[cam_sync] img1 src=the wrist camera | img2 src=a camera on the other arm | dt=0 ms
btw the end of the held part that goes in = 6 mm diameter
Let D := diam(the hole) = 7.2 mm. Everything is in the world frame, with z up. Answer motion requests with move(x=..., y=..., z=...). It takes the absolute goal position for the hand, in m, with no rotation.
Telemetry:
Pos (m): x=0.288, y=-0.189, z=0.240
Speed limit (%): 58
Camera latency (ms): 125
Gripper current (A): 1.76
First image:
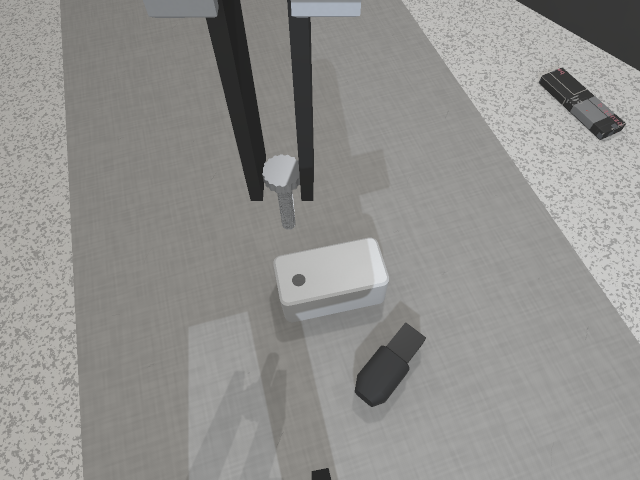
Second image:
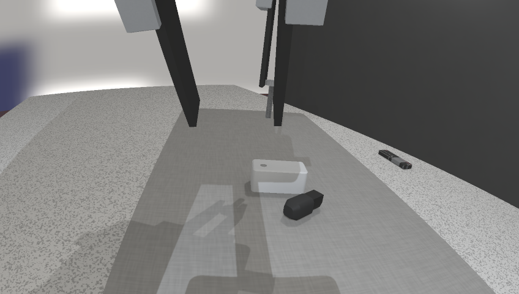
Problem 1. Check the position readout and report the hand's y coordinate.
-0.189 m
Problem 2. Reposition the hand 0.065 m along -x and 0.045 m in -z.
move(x=0.223, y=-0.189, z=0.195)
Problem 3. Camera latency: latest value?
125 ms
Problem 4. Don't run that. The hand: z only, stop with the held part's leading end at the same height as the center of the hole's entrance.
move(x=0.288, y=-0.189, z=0.189)
